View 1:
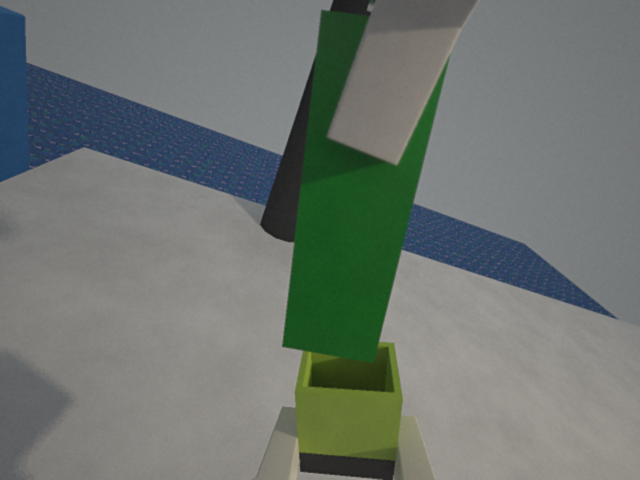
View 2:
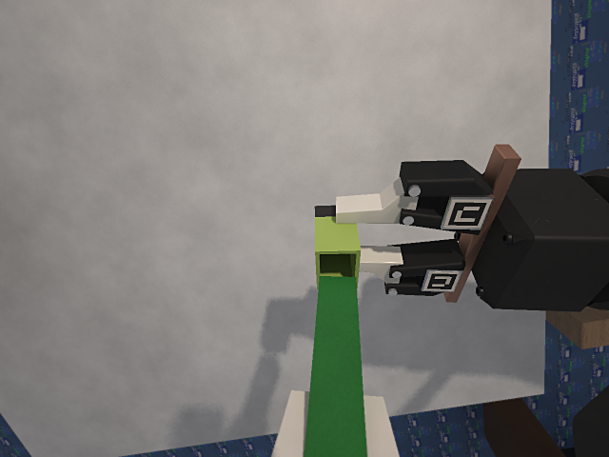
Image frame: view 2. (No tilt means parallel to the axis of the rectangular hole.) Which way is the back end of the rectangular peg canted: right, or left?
It's canted left.
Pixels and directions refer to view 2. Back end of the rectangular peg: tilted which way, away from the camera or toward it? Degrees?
Toward the camera, 9°
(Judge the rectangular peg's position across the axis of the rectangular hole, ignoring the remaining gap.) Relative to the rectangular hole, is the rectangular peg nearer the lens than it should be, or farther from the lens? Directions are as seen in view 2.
Farther
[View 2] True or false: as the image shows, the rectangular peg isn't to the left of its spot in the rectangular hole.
False
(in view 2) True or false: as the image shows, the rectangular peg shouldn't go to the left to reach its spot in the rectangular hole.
True
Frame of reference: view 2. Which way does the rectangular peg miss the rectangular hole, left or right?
left
